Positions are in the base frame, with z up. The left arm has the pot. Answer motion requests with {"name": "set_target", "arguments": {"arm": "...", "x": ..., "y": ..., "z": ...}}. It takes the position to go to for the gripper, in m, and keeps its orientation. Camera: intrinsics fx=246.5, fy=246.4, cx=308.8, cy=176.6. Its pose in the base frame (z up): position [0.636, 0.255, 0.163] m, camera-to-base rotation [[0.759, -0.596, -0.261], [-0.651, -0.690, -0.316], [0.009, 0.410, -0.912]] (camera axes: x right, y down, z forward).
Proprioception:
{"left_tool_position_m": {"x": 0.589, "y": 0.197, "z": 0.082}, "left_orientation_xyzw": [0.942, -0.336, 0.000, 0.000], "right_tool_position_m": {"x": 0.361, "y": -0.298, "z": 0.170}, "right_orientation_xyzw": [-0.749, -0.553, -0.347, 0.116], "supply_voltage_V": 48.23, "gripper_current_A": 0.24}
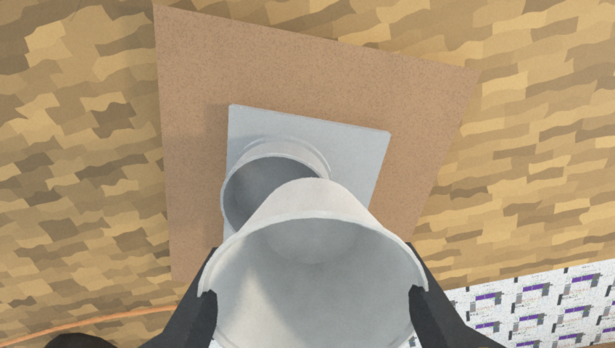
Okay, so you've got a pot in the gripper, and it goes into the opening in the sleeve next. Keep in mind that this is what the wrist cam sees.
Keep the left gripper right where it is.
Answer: {"name": "set_target", "arguments": {"arm": "left", "x": 0.589, "y": 0.197, "z": 0.082}}
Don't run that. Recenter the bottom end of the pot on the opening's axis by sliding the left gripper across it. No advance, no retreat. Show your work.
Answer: Now at {"x": 0.589, "y": 0.197, "z": 0.082}
Move by {"x": -0.010, "y": 0.016, "z": 0.000}
x: 0.589 - 0.010 = 0.579
y: 0.197 + 0.016 = 0.213
z: 0.082 + 0.000 = 0.082
=> {"name": "set_target", "arguments": {"arm": "left", "x": 0.579, "y": 0.213, "z": 0.082}}
